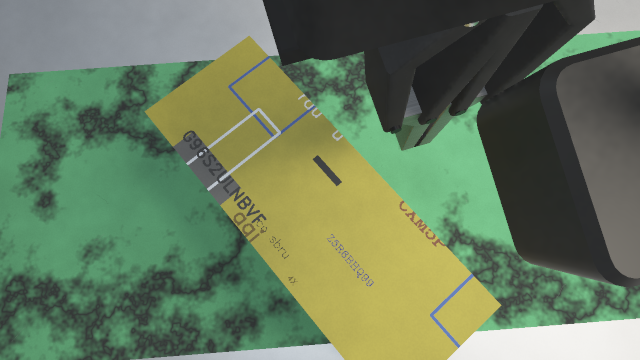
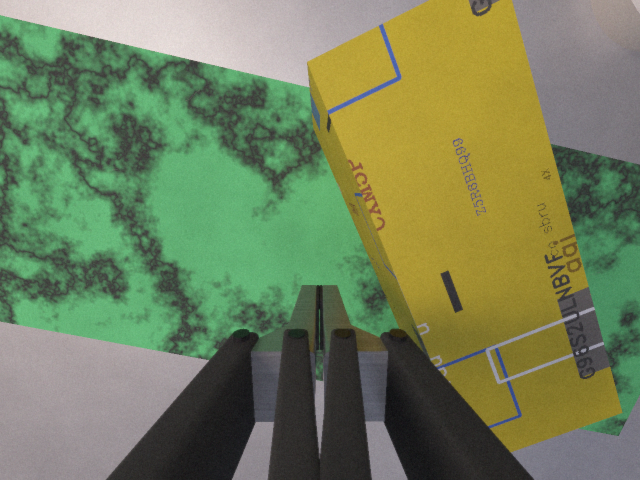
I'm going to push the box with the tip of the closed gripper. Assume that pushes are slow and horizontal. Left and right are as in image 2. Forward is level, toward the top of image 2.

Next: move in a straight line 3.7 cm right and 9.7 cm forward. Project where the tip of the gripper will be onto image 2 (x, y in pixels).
(417, 70)

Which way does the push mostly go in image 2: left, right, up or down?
up

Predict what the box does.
It slides, and turns clockwise by about 25° (seen from above).

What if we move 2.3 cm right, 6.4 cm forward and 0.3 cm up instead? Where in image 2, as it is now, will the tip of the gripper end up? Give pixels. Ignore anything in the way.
(377, 160)

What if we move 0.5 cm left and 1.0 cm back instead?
(308, 326)

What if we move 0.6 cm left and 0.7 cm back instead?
(305, 322)

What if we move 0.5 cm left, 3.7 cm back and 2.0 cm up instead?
(307, 415)
